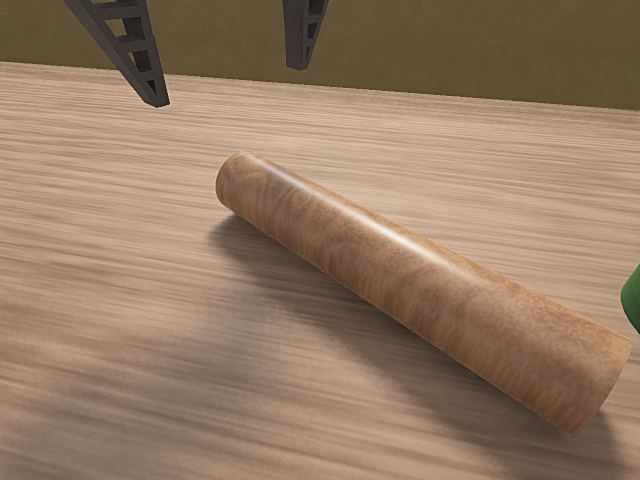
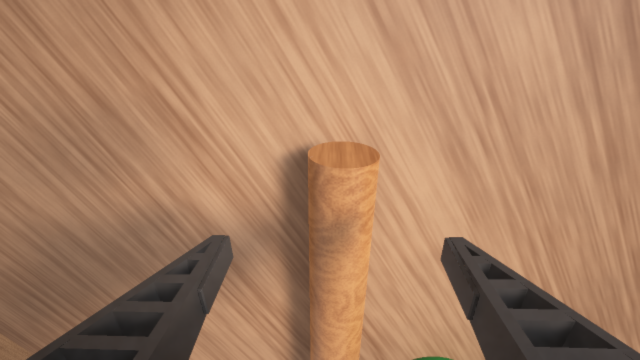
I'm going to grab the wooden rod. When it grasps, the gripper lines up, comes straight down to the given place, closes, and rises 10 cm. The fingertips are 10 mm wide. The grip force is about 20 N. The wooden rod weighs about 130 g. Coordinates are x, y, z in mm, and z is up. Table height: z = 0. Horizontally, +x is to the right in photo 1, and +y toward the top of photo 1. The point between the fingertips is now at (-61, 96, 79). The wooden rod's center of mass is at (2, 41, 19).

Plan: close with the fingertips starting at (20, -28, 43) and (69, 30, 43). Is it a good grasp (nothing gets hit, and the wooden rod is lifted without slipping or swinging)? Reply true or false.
false
